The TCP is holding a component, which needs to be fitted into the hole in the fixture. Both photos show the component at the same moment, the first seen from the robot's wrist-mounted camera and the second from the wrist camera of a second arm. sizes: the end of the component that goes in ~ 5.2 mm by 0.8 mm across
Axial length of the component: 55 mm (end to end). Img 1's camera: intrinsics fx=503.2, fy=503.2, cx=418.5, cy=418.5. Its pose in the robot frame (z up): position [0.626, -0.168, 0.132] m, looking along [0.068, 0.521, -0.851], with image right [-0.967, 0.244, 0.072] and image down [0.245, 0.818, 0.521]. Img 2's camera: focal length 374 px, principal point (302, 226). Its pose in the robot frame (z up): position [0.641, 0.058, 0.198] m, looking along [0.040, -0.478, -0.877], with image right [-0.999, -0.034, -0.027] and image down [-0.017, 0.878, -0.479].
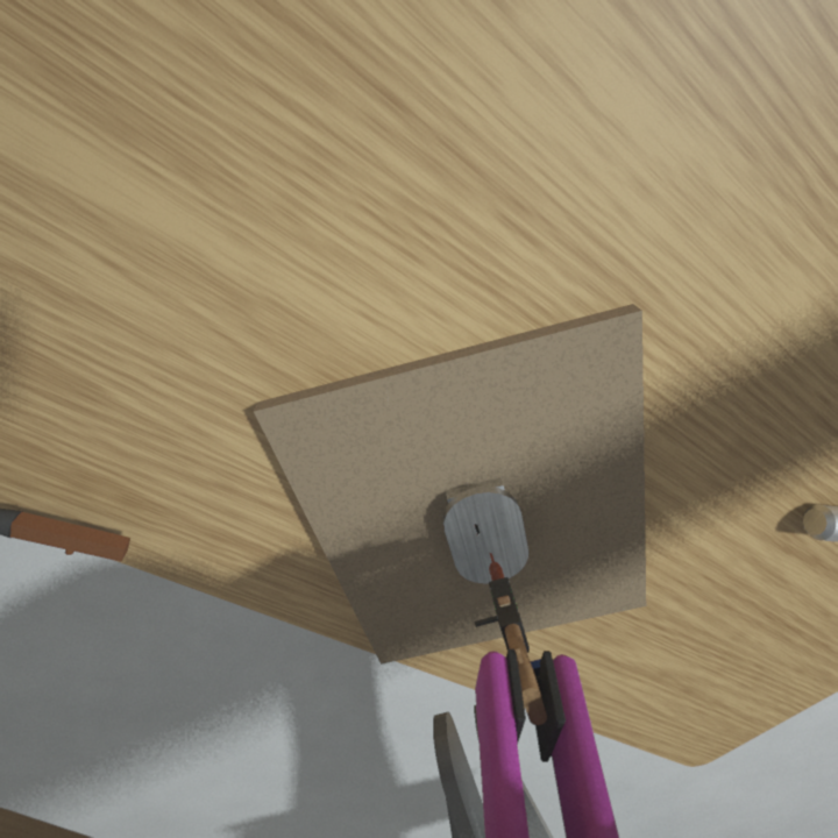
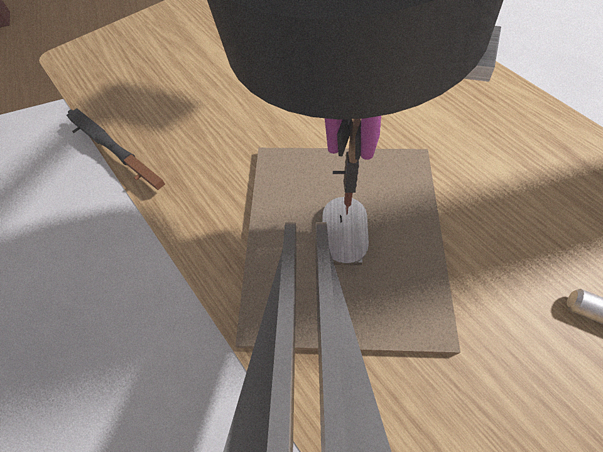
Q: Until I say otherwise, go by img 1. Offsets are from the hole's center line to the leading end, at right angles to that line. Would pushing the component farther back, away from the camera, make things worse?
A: Yes

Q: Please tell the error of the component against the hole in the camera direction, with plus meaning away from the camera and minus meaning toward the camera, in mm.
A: +2.1 mm

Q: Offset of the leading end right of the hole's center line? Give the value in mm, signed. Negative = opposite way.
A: 2.4
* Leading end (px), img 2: (346, 212)
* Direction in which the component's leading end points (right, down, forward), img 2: [0.01, 0.69, 0.72]
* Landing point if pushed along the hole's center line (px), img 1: (485, 532)
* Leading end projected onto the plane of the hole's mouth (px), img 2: (345, 222)

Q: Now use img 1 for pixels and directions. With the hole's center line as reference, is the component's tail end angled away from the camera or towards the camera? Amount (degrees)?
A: Towards, 15 degrees
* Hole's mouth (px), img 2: (340, 218)
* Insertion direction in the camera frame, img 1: [-0.07, -0.52, 0.85]
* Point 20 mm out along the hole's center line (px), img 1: (489, 578)
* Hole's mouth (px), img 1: (477, 529)
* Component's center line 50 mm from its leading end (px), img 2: (355, 130)
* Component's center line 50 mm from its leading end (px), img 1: (528, 686)
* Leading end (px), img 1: (492, 558)
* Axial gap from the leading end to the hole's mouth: 11.0 mm

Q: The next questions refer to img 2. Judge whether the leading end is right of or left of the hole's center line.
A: Right

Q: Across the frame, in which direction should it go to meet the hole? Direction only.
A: left
